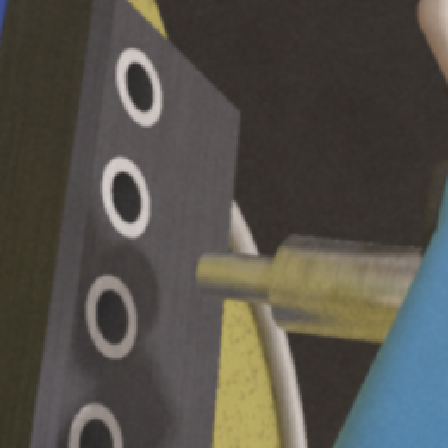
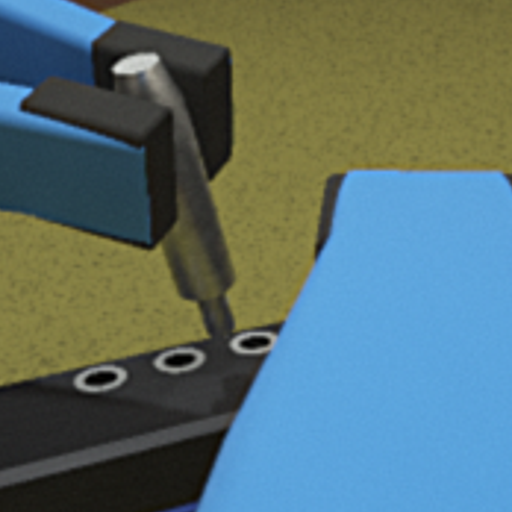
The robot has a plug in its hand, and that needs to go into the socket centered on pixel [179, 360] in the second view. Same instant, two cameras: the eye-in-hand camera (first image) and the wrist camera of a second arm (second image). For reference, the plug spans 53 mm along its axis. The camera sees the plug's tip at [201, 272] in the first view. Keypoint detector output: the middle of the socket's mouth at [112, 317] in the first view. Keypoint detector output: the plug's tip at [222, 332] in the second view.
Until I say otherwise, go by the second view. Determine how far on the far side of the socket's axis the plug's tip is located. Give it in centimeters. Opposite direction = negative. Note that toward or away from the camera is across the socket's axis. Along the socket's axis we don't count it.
-0.45
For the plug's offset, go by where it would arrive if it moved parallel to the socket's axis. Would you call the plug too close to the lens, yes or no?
Yes
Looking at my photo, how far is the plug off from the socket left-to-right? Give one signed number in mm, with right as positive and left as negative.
+8.2 mm
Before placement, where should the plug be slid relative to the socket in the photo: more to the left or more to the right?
It should be slid more to the left.
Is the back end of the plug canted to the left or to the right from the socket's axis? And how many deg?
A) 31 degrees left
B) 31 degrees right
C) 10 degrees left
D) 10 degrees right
C
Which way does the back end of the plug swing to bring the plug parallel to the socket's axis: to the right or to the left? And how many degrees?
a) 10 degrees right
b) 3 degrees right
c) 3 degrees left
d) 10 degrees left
a
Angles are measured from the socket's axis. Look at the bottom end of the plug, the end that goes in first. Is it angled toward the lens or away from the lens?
away
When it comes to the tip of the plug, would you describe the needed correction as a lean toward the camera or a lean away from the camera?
Toward
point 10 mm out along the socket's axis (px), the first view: [192, 305]
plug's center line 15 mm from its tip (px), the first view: [322, 286]
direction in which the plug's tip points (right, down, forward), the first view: [-0.96, -0.10, 0.25]
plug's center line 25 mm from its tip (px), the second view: [184, 215]
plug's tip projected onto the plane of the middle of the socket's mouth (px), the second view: [225, 365]
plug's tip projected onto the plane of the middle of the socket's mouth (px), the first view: [150, 280]
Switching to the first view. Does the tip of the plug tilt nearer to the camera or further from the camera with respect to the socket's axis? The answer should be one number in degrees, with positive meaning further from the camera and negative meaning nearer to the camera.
-1
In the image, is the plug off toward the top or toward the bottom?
Top
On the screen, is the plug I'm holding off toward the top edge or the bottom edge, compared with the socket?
top
